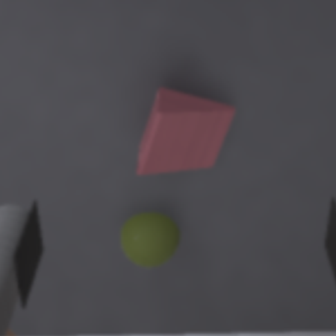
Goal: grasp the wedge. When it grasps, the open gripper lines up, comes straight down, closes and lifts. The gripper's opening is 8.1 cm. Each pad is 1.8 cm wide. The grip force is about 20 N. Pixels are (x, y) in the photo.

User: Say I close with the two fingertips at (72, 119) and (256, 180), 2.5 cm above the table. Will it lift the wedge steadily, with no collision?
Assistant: No.
